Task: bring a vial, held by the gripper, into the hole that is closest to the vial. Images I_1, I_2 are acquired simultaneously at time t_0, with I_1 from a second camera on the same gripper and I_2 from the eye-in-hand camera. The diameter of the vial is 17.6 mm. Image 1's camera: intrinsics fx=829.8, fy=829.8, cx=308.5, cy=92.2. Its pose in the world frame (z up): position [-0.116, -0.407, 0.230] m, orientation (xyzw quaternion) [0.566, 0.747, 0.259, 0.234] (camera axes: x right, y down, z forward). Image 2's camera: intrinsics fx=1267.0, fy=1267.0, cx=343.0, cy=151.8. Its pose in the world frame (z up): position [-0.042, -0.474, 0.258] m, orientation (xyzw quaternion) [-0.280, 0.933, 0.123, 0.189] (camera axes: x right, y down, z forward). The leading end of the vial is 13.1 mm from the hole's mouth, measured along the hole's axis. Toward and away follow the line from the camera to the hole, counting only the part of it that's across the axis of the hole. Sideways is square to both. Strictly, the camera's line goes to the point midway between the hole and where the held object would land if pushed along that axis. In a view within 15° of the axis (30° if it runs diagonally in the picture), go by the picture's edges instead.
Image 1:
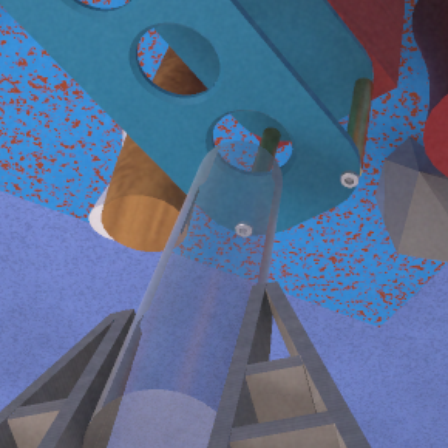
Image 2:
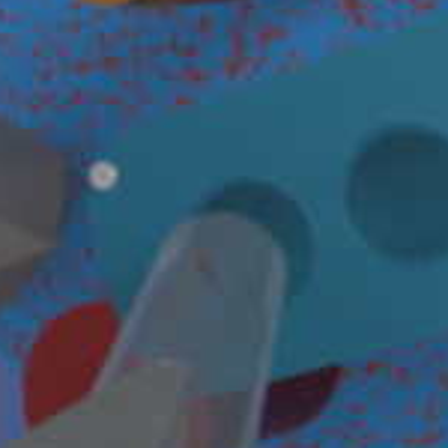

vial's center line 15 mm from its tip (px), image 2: [207, 316]
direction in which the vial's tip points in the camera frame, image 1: [0.03, -0.28, 0.96]
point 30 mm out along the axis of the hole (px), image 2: [155, 285]
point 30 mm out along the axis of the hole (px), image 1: [219, 243]
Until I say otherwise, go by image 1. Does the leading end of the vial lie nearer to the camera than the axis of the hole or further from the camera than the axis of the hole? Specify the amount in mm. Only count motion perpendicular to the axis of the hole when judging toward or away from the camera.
2.0 mm nearer
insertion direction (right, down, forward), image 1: [0.14, -0.56, 0.82]
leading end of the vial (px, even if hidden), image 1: [240, 179]
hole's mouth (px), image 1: [250, 147]
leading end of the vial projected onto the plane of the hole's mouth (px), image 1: [253, 140]
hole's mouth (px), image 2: [246, 247]
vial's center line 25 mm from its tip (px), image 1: [225, 232]
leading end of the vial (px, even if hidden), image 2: [221, 271]
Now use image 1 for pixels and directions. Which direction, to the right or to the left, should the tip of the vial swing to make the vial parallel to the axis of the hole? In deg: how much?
0.7° right
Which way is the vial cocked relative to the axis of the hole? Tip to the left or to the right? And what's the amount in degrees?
0.7° left
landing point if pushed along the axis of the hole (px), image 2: [257, 255]
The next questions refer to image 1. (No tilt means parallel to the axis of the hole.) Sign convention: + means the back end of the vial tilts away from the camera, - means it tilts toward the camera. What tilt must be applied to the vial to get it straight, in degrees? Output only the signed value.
+19.2
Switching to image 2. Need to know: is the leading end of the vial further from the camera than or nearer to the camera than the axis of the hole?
nearer
